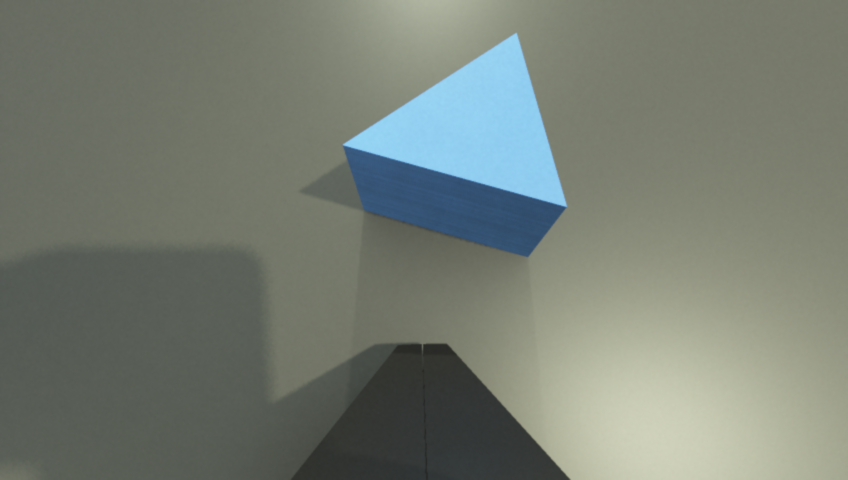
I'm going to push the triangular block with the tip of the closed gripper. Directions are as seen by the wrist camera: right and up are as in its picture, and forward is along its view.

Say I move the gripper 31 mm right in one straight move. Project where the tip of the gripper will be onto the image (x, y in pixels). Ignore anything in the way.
[565, 350]

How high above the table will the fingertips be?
10 mm

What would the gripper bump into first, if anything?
Nothing

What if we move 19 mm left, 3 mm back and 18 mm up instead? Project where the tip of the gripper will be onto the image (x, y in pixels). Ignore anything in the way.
[330, 266]
